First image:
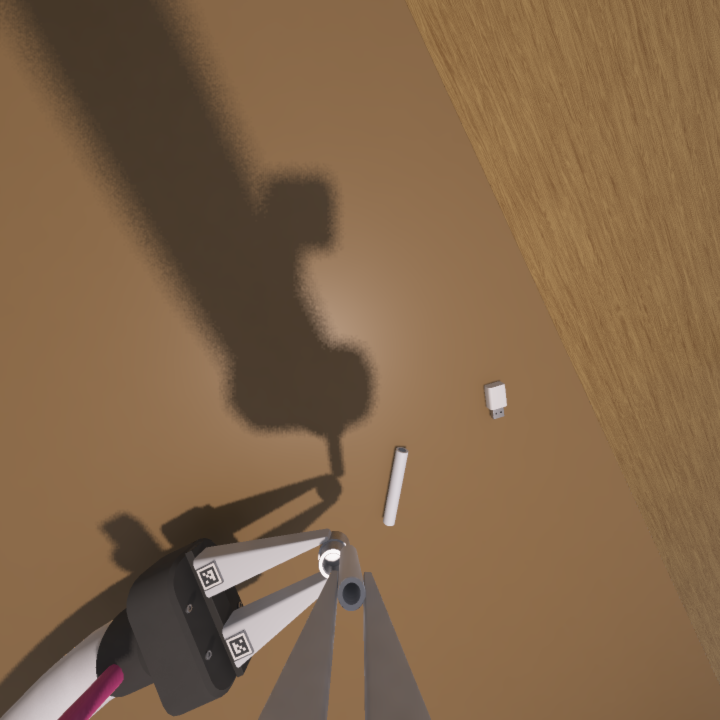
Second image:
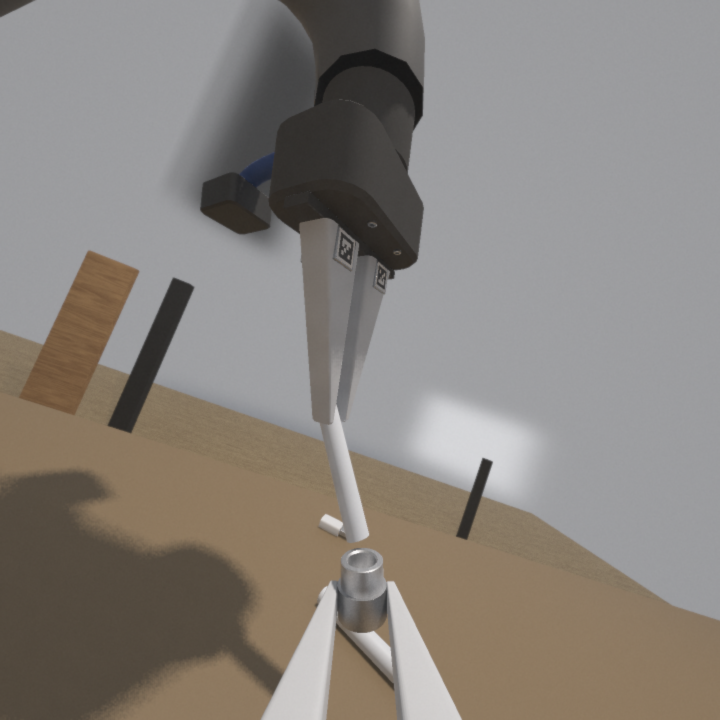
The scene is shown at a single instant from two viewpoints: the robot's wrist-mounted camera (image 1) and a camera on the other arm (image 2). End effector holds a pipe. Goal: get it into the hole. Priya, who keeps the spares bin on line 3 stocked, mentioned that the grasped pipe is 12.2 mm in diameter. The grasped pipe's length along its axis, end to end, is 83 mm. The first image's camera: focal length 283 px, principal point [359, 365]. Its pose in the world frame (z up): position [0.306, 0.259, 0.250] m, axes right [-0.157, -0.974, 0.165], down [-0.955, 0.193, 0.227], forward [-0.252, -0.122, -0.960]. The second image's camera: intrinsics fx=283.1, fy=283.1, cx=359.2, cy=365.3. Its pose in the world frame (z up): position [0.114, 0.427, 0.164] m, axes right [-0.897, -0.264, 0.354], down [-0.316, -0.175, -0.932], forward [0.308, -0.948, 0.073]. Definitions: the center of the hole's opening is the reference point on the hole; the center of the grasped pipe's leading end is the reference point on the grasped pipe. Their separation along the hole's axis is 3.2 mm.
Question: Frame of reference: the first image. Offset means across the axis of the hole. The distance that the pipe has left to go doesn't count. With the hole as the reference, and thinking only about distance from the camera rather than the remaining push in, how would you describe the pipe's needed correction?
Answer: Further from the camera
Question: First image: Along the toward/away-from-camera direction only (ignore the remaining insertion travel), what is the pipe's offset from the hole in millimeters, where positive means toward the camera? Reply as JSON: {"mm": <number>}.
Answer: {"mm": 8.7}
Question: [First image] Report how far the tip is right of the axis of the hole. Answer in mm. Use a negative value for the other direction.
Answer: 10.4
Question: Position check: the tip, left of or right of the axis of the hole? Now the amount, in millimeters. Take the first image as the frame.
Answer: 10.4 mm right
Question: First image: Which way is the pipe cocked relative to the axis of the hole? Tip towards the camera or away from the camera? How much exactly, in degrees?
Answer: 18° away
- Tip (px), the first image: [348, 554]
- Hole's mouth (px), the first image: [332, 564]
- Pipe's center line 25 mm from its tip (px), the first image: [349, 563]
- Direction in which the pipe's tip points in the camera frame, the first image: [-0.05, 0.41, 0.91]
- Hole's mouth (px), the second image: [361, 558]
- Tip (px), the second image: [358, 537]
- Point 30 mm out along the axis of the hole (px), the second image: [361, 494]
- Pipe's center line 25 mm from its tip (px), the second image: [346, 488]
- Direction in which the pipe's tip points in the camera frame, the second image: [0.26, 0.93, -0.26]
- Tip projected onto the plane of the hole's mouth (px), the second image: [358, 544]
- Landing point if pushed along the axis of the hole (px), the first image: [348, 552]
